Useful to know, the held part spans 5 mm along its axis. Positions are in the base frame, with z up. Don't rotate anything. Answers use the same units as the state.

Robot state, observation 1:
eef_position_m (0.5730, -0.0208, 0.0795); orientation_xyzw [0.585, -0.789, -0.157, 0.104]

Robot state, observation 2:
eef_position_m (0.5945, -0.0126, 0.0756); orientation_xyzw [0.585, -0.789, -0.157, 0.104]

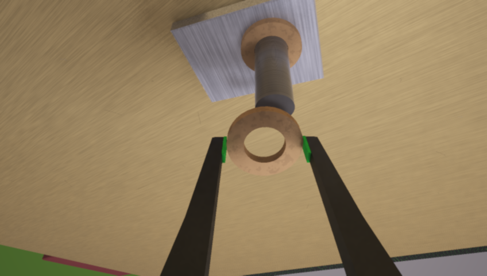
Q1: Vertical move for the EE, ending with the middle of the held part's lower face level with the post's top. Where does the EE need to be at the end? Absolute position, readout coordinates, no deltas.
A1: (0.5945, -0.0126, 0.0628)
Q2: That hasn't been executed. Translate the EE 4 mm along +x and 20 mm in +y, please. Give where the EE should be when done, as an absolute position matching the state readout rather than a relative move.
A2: (0.5985, 0.0074, 0.0756)
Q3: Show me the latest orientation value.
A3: [0.585, -0.789, -0.157, 0.104]
